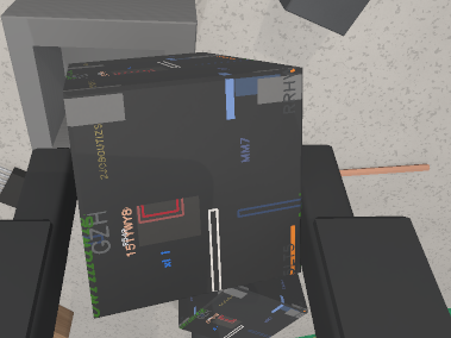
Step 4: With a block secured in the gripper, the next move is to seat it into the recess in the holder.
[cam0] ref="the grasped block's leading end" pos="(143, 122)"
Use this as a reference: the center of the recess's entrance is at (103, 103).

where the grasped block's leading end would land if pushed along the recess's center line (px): (147, 96)

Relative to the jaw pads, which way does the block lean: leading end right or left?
left
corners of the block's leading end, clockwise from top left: (71, 65), (200, 54), (206, 172), (87, 190)

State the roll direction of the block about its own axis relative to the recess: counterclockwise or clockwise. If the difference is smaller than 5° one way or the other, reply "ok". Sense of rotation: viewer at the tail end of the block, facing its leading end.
ok

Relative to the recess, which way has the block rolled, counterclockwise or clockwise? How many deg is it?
3° counterclockwise
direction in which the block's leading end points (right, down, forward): [-0.23, -0.22, 0.95]

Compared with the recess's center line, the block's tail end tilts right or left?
right

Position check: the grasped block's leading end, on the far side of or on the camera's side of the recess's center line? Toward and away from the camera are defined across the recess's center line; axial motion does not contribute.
camera's side
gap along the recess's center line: 20.7 mm

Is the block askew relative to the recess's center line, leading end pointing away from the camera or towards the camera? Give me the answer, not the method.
away

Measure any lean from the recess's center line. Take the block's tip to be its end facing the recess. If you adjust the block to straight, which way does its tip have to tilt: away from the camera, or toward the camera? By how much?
Toward the camera, 26 degrees
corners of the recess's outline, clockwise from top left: (32, 45), (164, 50), (162, 150), (52, 147)
